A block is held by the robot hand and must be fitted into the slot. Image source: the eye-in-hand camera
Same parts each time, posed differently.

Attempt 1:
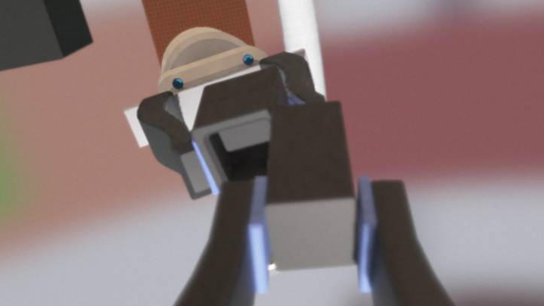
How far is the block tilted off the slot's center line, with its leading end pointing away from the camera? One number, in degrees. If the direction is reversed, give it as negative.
0
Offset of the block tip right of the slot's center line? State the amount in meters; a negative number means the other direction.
0.016
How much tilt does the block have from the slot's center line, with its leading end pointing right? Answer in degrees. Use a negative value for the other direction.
1
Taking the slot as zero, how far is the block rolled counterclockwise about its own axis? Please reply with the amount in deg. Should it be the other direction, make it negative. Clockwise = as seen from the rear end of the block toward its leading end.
-11
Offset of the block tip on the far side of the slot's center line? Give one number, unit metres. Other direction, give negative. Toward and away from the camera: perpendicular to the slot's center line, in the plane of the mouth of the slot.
-0.015
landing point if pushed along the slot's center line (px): (307, 111)
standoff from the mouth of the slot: 0.012 m

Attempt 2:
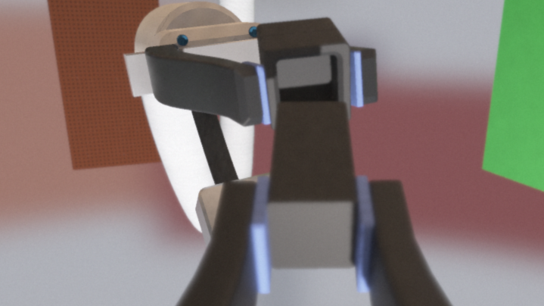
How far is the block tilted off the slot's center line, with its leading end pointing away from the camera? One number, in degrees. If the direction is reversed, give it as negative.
-1
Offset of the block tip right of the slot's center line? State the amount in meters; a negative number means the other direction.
-0.004
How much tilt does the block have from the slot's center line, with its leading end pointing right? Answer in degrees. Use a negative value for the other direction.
10
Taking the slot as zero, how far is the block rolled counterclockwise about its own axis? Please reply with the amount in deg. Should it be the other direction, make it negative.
-2
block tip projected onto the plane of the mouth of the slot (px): (297, 90)
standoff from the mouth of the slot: 0.028 m

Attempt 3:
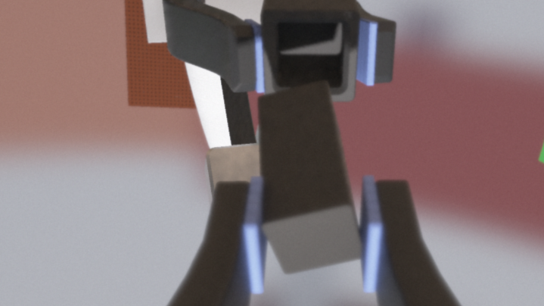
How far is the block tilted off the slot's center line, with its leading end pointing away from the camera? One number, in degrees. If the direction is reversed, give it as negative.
-9
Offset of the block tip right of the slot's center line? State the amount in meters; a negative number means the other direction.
-0.002
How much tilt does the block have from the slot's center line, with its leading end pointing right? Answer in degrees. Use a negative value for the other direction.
-5
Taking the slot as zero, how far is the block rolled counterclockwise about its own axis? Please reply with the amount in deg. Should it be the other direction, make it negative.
14
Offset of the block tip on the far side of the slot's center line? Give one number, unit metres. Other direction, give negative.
0.007
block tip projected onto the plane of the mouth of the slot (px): (301, 83)
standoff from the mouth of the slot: 0.018 m

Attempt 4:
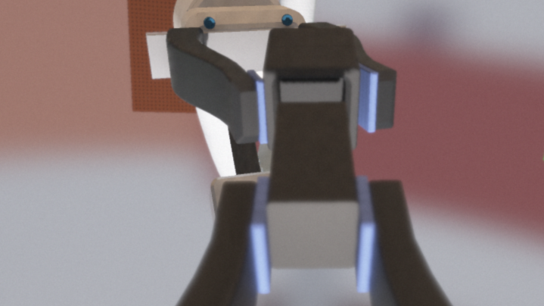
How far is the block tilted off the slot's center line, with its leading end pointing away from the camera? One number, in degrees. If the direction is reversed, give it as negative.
0
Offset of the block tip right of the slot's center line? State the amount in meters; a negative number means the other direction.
0.000
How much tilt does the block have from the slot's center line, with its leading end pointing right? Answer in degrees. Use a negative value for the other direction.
0
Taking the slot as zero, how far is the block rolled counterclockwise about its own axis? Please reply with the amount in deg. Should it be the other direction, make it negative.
0
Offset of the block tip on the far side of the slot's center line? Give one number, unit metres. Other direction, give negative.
0.000
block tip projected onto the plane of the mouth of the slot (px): (311, 111)
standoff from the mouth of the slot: 0.011 m

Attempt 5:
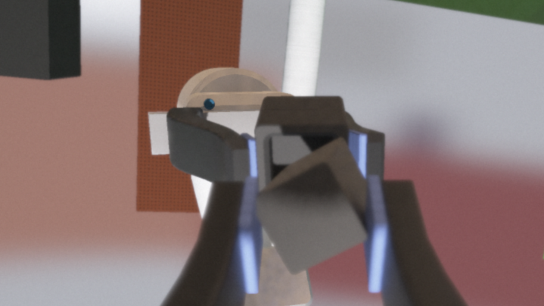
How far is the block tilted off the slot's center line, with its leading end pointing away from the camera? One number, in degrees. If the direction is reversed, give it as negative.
13
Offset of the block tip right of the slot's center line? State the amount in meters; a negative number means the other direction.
0.007
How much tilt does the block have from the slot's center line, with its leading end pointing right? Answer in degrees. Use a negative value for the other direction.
7
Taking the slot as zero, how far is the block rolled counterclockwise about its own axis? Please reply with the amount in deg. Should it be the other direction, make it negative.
30
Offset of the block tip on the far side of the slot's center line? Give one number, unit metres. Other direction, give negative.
0.000
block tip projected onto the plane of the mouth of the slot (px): (328, 169)
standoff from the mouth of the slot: 0.007 m

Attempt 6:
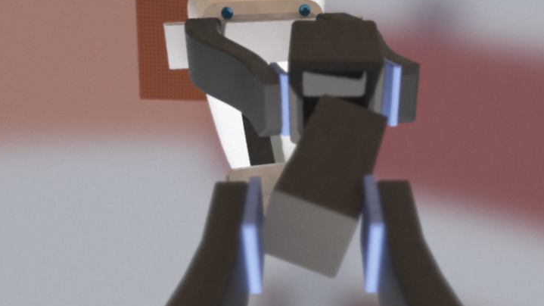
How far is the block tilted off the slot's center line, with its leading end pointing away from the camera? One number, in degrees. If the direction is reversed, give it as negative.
2
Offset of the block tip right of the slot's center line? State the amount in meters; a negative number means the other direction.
0.002
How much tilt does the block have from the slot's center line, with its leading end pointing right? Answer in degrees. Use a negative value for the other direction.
14
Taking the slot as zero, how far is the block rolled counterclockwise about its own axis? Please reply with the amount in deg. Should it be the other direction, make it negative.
-15
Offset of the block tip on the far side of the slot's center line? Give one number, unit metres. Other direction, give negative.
0.001
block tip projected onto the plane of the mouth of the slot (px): (344, 108)
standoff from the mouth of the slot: 0.012 m

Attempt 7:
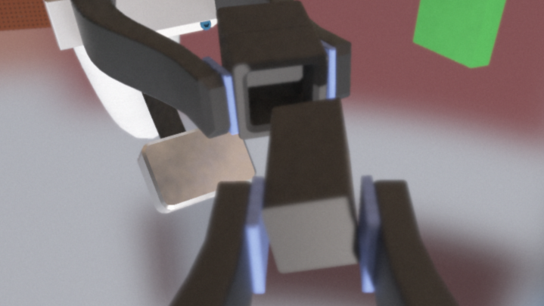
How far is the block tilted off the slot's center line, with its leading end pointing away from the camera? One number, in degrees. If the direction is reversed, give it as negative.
15
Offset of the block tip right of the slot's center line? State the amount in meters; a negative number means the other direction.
0.004
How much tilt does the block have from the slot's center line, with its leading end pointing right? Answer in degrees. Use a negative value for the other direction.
11
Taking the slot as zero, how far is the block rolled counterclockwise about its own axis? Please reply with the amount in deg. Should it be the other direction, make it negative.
11
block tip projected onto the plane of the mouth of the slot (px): (297, 95)
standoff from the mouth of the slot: 0.015 m

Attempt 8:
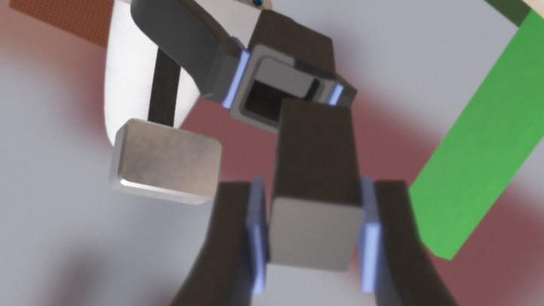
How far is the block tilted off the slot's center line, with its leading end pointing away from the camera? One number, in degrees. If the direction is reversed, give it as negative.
1
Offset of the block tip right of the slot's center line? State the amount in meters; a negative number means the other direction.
0.009
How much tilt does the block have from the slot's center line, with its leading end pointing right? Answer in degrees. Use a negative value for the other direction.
0
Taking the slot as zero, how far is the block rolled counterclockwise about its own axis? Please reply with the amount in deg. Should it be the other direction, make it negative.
15
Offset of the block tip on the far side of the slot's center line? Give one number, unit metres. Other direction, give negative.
-0.003
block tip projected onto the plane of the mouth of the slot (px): (311, 87)
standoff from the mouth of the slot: 0.025 m
